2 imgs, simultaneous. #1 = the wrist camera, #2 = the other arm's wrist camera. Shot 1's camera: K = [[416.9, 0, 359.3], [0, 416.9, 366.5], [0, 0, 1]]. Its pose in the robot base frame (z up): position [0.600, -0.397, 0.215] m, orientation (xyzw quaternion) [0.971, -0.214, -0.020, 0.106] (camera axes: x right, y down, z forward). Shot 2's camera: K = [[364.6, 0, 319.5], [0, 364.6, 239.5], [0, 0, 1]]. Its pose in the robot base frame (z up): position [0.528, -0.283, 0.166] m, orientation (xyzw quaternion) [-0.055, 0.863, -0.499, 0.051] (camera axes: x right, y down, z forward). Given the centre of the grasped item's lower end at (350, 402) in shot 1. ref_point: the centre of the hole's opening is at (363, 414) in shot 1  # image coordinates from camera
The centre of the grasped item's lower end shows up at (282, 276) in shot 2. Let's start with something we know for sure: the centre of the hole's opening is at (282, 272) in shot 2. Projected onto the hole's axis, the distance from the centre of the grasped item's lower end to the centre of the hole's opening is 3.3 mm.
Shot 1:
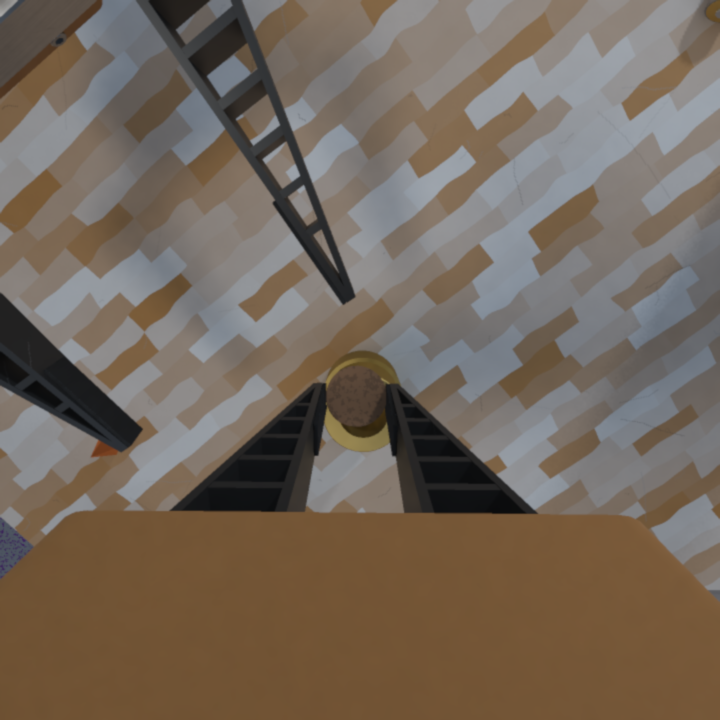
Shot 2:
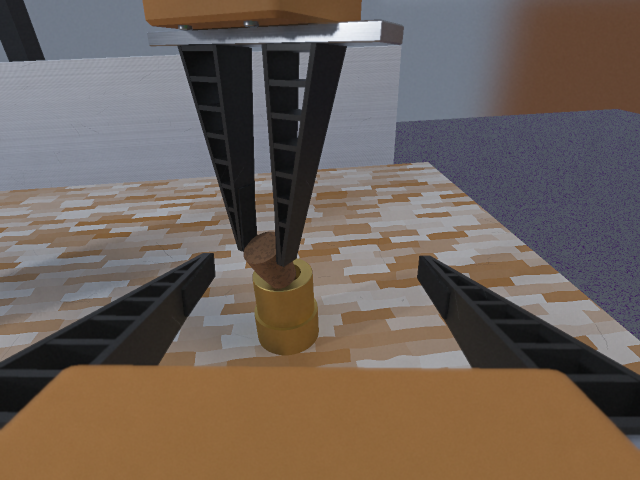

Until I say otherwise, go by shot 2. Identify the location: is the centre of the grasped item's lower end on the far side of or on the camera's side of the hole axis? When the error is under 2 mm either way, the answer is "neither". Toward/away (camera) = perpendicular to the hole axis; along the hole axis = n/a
Camera's side
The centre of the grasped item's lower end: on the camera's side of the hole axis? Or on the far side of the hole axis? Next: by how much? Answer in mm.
Camera's side, 8.6 mm
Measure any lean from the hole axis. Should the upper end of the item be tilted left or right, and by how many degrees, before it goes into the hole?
Right, 20 degrees
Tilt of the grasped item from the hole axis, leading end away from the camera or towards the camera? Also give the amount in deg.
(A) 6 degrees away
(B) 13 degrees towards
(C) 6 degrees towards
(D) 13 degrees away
D
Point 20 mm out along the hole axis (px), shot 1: (364, 431)
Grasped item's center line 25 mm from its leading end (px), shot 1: (356, 395)
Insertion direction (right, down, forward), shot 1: [-0.01, -0.21, 0.98]
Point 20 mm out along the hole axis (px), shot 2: (279, 242)
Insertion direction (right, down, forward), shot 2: [0.03, 0.87, 0.50]
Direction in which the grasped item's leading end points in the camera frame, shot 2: [0.33, 0.66, 0.67]
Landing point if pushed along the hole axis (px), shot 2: (283, 281)
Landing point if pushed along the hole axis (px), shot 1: (350, 399)
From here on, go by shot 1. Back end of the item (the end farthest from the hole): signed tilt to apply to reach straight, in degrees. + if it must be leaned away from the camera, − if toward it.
22°
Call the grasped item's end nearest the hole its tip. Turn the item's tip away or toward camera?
toward
